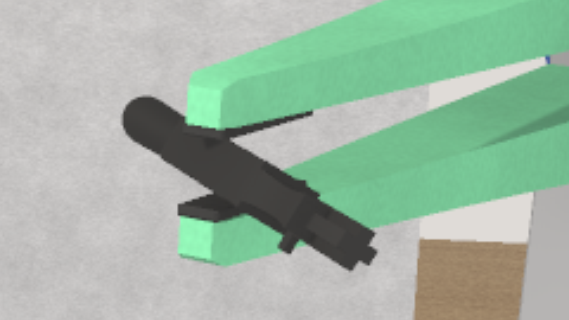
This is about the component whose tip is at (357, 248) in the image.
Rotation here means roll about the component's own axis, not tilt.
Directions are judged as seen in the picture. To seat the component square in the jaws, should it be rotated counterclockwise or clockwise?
Counterclockwise

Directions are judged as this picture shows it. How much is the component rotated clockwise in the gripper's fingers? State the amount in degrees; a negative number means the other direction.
30

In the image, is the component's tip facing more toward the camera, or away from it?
Toward
